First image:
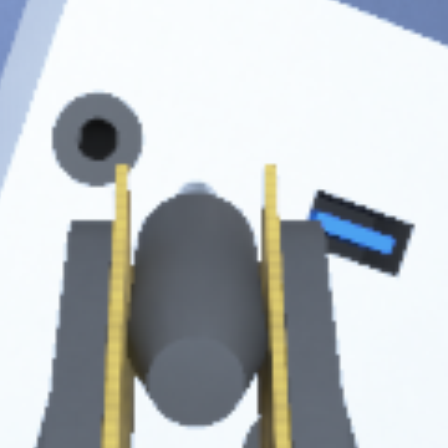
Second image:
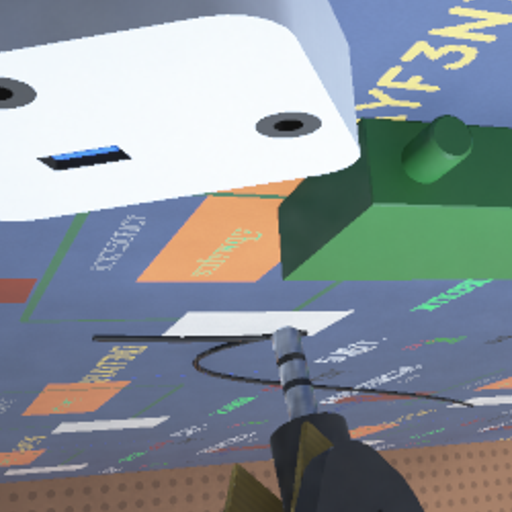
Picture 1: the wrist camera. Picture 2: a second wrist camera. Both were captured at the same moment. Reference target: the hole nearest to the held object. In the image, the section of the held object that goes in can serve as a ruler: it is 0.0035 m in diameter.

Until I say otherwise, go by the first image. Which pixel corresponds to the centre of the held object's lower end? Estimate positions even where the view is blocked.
[196, 199]

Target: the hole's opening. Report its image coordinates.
[97, 139]

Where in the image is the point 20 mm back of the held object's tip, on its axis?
[196, 275]

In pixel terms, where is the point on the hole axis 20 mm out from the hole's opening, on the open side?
[158, 146]

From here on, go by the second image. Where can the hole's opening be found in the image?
[288, 125]

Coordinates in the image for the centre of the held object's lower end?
[284, 331]

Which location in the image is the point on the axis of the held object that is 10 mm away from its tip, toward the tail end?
[301, 402]

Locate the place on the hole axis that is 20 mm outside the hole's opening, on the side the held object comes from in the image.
[299, 265]

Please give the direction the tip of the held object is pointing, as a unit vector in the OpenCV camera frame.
[-0.28, -0.73, 0.62]

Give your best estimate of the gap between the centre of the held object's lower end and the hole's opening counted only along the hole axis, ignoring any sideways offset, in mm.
29.2 mm

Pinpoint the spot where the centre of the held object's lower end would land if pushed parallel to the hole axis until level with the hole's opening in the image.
[269, 117]

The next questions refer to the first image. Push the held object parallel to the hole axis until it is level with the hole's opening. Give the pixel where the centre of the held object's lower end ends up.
[101, 180]

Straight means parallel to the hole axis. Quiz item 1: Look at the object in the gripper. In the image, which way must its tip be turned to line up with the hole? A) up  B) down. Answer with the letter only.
B

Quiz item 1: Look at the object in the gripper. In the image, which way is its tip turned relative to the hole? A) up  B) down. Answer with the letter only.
A

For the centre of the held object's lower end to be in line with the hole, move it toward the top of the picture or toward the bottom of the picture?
Up

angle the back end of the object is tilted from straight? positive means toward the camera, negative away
+16°

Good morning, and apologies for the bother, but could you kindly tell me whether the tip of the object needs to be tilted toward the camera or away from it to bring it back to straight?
Toward

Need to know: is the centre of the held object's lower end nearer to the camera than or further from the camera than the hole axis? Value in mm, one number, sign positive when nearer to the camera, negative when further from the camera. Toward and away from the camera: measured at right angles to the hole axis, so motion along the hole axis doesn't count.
-1.1

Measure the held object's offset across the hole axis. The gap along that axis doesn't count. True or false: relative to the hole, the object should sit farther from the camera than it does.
False

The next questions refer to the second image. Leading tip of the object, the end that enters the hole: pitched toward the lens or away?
Away

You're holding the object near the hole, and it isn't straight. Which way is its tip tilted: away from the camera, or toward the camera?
away

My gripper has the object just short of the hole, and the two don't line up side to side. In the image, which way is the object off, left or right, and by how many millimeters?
Left, 2.5 mm

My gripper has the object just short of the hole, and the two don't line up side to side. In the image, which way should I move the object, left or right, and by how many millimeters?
Right, 2.5 mm

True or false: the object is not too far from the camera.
True

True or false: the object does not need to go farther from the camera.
False
